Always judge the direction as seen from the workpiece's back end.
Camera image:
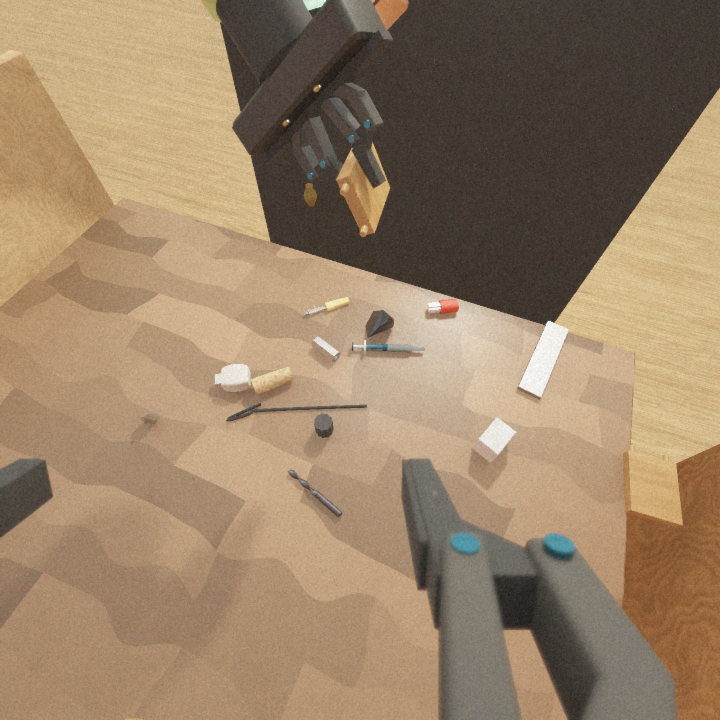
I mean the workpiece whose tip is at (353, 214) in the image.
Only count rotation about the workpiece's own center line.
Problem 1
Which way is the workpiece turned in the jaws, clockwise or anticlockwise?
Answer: anticlockwise

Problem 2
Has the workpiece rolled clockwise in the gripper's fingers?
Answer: no
